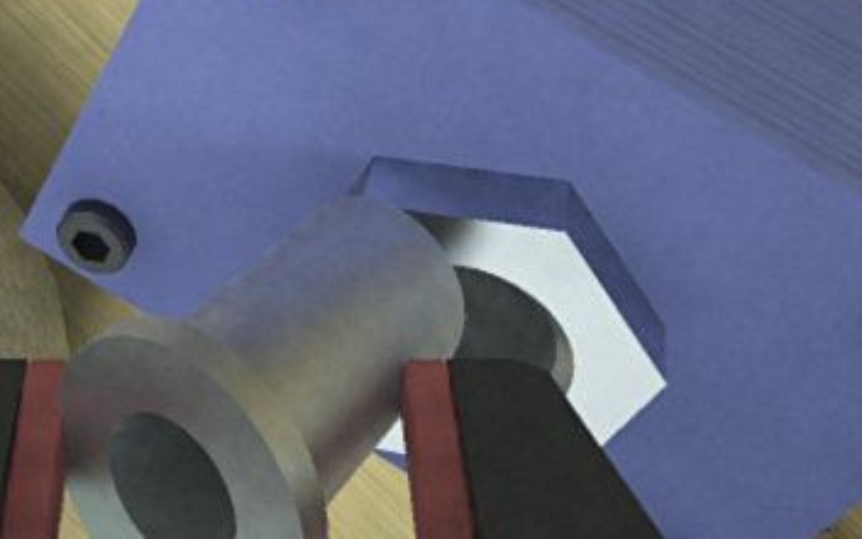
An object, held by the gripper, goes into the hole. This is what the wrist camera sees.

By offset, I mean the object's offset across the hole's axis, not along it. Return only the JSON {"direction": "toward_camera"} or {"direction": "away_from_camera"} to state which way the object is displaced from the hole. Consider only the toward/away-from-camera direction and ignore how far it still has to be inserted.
{"direction": "toward_camera"}

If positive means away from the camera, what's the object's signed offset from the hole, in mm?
-5.8 mm

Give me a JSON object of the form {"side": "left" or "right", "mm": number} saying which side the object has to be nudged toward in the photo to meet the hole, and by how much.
{"side": "right", "mm": 6.0}

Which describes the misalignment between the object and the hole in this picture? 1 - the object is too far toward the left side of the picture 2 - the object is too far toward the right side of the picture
1

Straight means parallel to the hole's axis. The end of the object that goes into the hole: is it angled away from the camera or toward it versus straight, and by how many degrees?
Away from the camera, 9.0°

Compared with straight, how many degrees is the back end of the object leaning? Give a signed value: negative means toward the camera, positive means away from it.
-9.0°

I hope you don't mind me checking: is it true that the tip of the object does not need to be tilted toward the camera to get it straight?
No

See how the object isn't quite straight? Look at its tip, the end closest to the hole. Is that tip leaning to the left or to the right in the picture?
Right
